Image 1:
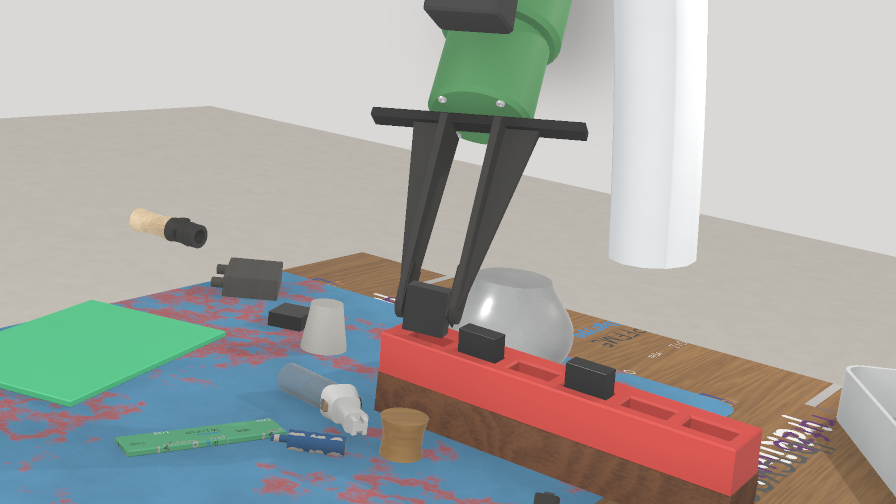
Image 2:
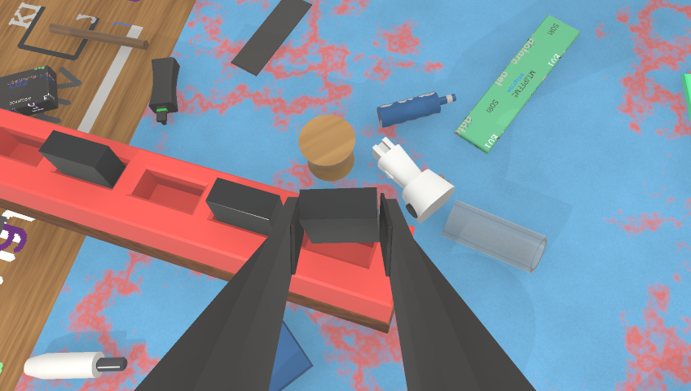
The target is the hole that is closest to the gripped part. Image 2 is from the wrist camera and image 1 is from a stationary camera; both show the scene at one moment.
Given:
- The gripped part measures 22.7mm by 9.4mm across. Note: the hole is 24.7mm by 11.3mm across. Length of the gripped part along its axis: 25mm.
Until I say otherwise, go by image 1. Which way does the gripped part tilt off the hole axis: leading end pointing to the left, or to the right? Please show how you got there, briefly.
Leading end at [424, 331]
20 mm back along its center line: [429, 295]
If it were straight, that would be at [425, 296]
The difference has a component of 3.6 px to the right
At about 1.9 px/mm, that's 3.6 / 1.9 = 1.9 mm
Its back end leans asin(1.9 / 20) = 5° that way, so its leading end points to the left
Final answer: Left
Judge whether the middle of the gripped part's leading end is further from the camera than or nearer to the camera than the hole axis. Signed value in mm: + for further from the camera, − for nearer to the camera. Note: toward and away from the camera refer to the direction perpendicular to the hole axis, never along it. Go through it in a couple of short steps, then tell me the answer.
Image 1: leading end at [424, 331], hole at [431, 336]
Image 2: leading end at [345, 229], hole at [337, 239]
Let g be the gap along the axis, d the offset away from image 1's camera, and s the offset to the right in image 1
s ≈ -3.6 mm
In image 1 it looks 2.5 mm out along the axis: 0.92 g + 0.39 d = 2.5
In image 2 it looks 3.1 mm out along the axis: 0.37 g - 0.91 d - 0.2 s = 3.1
Solving: g = 3.3 mm, d = -1.3 mm
Final answer: -1.3
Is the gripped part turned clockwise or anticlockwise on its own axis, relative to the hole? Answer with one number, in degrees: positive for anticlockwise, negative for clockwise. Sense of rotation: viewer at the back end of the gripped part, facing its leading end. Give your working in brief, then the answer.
Across its leading end, its midline runs from [404, 326] to [444, 336]
Matched to the hole, that would run from [407, 325] to [441, 337]
So it's rolled about 18° anticlockwise
Final answer: 18
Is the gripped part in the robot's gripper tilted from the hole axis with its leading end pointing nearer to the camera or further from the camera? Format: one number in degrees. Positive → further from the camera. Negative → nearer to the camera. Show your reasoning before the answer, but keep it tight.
Leading end at [424, 331]
20 mm back along its center line: [429, 295]
If it were straight, that would be at [425, 296]
The difference has a component of 0.9 px further from the camera
At about 0.68 px/mm, that's 0.9 / 0.68 = 1.3 mm
Its back end leans asin(1.3 / 20) = 4° that way, so its leading end points nearer to the camera
Final answer: -4
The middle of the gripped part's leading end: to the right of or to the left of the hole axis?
Left
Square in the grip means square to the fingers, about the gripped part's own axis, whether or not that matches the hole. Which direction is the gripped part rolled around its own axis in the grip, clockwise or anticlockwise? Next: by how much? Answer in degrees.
0°
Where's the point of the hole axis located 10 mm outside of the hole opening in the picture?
[431, 319]
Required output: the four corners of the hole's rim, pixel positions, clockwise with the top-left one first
[406, 333], [419, 327], [456, 339], [443, 345]
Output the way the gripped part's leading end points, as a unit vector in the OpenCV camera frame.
[-0.13, 0.96, 0.26]
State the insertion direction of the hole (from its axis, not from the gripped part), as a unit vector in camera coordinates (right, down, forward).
[-0.04, 0.94, 0.33]
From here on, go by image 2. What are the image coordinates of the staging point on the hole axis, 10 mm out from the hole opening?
[335, 228]
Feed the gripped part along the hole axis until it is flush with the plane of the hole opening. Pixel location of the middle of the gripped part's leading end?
[345, 233]
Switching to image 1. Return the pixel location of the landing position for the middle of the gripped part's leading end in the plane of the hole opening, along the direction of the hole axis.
[424, 337]
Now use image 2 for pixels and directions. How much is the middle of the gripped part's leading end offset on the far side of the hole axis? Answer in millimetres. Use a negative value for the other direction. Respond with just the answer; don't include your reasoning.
2.1
